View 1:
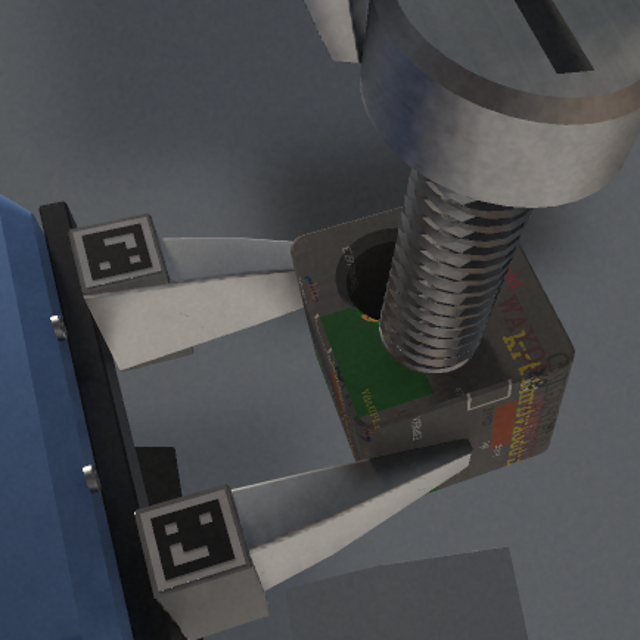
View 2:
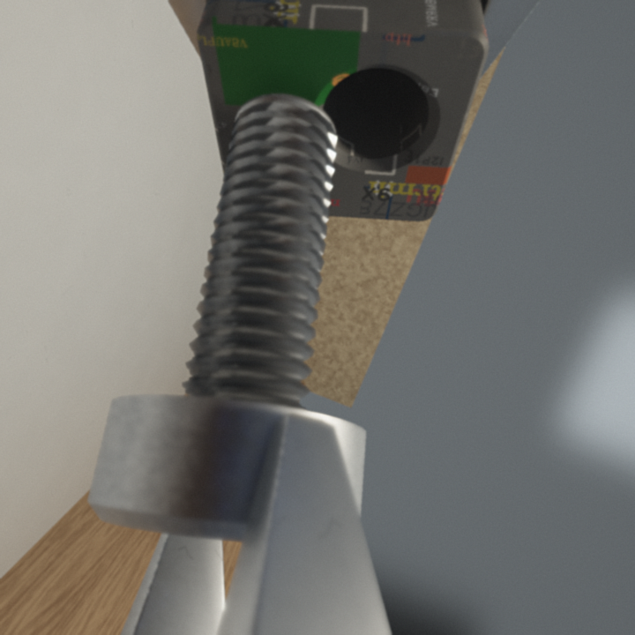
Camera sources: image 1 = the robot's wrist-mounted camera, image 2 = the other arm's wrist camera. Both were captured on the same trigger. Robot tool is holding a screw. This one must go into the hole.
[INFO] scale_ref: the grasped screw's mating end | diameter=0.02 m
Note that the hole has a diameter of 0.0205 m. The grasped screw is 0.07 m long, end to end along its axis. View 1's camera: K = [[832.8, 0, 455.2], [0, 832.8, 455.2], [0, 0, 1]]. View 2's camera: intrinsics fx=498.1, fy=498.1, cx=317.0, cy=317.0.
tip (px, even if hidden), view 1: (428, 334)
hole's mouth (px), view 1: (395, 275)
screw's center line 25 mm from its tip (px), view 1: (454, 248)
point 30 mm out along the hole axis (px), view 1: (387, 166)
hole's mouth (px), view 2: (374, 124)
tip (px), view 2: (285, 130)
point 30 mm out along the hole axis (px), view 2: (373, 248)
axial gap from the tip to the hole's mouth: 2.1 mm
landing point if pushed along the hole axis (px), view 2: (286, 122)
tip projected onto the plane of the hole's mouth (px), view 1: (428, 339)
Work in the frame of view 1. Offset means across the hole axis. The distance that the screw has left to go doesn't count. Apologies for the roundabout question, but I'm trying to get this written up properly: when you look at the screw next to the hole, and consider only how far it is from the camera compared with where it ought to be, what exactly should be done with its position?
Move it farther from the camera
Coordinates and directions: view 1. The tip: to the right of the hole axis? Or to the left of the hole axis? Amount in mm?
right, 5.9 mm
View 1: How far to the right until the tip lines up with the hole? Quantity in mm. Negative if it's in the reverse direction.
-5.9
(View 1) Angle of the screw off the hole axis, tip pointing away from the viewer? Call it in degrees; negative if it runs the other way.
-1.5
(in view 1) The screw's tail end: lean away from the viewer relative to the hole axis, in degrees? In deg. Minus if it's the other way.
1.5
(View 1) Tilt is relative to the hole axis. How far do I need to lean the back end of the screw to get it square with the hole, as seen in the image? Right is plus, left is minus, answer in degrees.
-10.8°
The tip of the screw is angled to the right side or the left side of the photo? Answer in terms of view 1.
It is angled to the left side.
